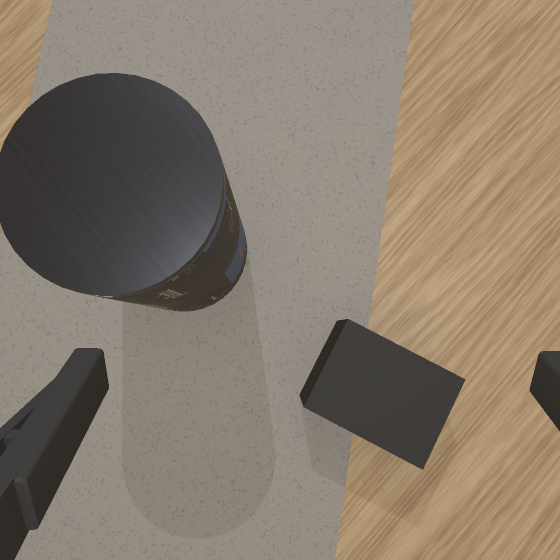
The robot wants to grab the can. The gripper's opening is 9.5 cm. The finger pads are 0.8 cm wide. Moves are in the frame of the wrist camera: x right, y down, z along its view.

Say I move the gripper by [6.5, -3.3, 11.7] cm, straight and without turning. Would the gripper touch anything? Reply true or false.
false

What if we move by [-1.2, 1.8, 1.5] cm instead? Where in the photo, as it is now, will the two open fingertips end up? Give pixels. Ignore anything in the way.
[79, 427] and [456, 429]

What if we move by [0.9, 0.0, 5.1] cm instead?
[188, 340] and [479, 342]
